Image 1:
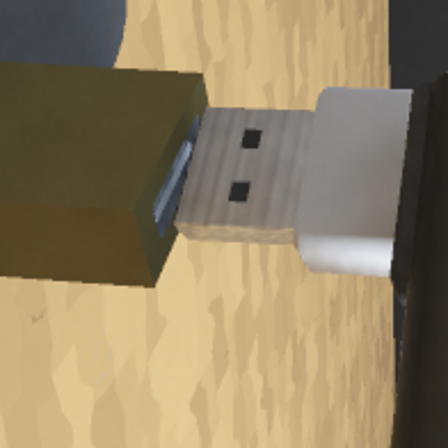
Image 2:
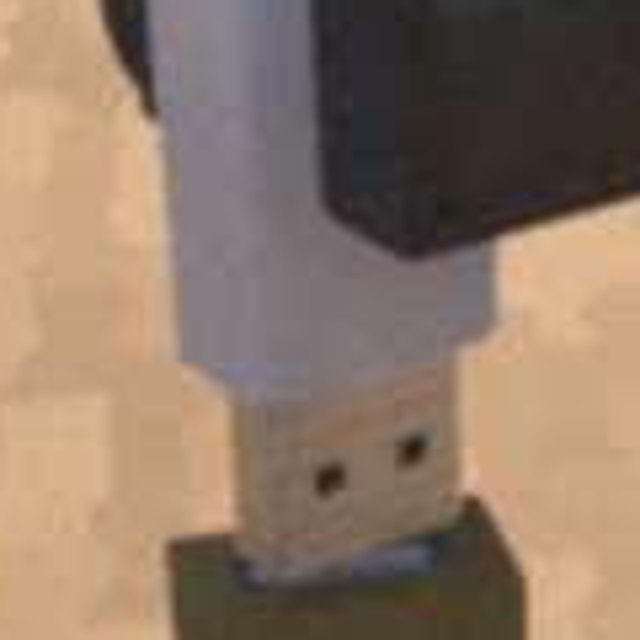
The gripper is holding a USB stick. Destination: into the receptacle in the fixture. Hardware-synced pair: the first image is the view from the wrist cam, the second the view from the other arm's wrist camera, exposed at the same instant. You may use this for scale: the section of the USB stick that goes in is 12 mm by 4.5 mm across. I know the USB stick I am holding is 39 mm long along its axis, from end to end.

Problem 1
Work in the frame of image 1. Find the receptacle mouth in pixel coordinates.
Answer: (180, 174)
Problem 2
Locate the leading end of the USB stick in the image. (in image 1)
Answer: (194, 171)
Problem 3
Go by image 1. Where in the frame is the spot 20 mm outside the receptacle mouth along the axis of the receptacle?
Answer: (378, 187)
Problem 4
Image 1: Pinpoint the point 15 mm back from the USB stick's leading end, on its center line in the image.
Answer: (344, 177)
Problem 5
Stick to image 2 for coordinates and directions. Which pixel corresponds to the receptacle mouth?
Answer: (344, 557)
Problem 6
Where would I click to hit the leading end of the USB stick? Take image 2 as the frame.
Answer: (352, 537)
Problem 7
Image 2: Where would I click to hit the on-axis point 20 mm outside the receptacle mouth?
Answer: (327, 233)
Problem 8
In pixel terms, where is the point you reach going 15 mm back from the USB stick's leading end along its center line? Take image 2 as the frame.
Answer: (340, 297)
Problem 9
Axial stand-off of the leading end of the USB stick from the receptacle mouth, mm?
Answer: 2 mm
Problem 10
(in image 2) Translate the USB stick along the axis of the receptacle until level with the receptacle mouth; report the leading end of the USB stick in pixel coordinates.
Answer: (353, 564)
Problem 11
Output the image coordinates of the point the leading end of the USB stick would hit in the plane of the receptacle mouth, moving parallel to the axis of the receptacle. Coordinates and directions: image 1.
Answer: (177, 170)
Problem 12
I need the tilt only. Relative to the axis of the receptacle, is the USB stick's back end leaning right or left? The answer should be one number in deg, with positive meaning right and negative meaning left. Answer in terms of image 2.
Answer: 0
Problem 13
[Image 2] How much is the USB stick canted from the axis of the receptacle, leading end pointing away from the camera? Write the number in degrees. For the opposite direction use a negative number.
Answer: 2
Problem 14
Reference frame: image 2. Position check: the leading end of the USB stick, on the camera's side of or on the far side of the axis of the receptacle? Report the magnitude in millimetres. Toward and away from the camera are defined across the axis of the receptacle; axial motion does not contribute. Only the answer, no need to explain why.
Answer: Camera's side, 1 mm
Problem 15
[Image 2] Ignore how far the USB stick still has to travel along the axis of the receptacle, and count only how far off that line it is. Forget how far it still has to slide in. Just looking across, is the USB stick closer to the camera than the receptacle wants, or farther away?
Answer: closer
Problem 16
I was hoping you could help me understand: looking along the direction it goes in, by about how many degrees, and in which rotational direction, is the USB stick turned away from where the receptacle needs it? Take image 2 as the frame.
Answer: 21° counterclockwise
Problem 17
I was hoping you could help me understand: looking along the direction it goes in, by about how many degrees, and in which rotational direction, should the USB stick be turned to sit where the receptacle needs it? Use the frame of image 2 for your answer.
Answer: 21° clockwise
